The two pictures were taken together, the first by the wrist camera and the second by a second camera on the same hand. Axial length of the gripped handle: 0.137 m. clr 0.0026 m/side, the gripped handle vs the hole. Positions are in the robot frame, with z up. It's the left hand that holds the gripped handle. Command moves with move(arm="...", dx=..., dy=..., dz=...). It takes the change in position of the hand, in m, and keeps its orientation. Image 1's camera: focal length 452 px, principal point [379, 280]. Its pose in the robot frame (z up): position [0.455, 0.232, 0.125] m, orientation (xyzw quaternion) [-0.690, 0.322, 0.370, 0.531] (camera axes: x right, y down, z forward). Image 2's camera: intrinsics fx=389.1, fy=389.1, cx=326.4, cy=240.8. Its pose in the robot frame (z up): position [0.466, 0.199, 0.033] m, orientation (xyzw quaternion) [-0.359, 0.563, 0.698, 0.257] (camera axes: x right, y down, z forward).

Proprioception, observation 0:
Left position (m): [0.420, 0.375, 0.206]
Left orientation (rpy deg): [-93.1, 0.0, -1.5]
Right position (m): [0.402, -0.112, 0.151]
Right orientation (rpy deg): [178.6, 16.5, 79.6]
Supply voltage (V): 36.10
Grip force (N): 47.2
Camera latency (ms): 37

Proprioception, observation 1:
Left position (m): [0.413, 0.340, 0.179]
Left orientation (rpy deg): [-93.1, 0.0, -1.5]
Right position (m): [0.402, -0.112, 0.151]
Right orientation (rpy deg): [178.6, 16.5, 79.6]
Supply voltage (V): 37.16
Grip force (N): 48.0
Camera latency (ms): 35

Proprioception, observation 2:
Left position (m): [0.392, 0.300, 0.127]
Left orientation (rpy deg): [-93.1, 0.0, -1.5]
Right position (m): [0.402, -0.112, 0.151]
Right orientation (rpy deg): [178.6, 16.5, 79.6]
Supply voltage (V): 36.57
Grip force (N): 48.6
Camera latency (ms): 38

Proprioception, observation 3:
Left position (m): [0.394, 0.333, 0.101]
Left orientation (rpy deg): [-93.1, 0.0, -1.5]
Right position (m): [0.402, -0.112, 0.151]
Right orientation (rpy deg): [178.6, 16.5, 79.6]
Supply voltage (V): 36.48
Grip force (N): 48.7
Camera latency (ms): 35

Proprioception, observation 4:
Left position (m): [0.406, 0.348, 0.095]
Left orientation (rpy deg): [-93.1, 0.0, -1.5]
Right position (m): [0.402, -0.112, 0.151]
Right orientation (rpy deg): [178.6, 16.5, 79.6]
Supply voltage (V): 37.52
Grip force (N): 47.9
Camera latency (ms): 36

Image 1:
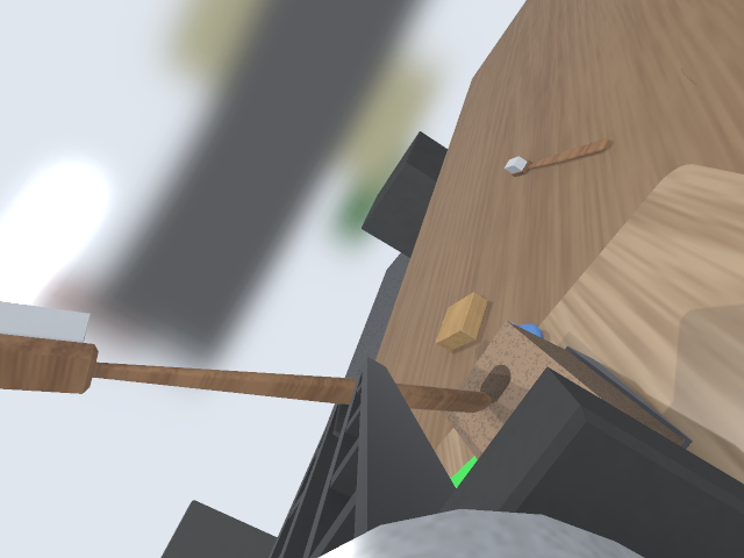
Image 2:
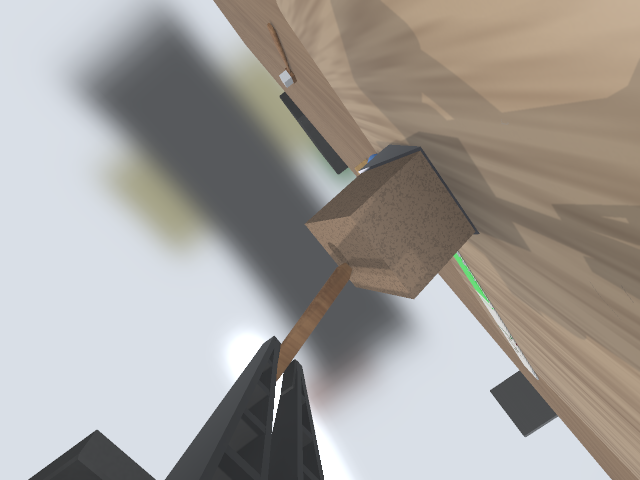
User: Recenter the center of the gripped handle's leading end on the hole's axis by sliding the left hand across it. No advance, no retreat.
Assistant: move(arm="left", dx=0.007, dy=0.002, dz=0.001)
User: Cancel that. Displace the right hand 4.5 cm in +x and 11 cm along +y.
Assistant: move(arm="right", dx=0.045, dy=0.110, dz=0.000)
